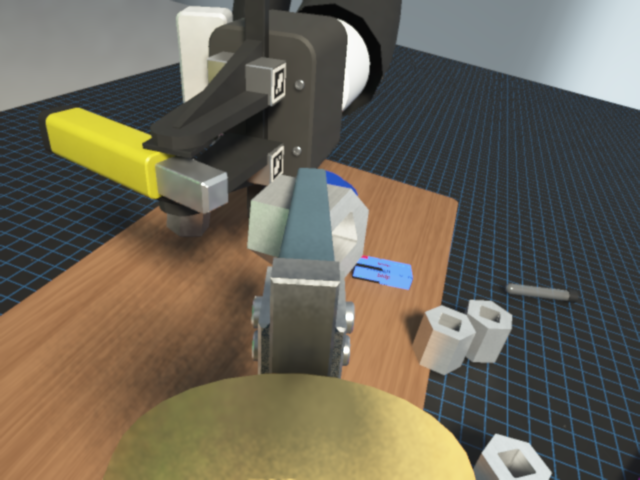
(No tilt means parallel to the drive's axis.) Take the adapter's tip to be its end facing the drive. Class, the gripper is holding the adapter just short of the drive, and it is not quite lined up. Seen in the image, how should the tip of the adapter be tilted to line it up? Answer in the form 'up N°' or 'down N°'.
up 6.9°

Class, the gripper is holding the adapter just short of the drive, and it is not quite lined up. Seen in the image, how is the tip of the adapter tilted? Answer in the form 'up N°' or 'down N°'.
down 6.9°

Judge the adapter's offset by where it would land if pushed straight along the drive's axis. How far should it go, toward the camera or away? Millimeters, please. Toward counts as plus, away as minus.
+3.8 mm

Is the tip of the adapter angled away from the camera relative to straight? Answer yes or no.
yes

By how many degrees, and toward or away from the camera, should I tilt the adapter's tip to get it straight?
4.1 degrees, toward the camera.

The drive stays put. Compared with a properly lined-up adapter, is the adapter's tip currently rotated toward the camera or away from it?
The tip is rotated 4.1° away from the camera.

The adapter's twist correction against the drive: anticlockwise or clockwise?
The twist correction is clockwise.

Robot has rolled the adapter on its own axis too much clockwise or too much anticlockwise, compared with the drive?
anticlockwise

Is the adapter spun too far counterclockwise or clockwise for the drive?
Counterclockwise
